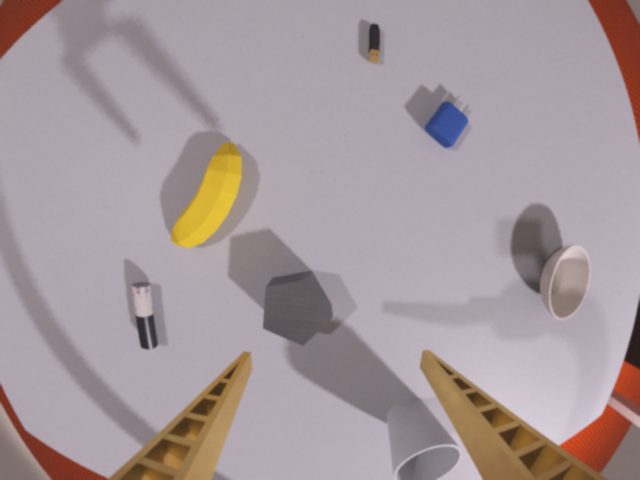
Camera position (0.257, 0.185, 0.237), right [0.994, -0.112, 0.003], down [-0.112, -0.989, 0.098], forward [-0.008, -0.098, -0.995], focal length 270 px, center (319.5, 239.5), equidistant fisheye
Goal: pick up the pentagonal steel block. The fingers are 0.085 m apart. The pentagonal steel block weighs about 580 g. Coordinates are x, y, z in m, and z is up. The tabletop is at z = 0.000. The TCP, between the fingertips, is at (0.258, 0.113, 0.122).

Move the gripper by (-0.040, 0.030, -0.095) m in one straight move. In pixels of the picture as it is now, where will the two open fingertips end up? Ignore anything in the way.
(226, 269) and (329, 272)

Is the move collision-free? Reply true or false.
true
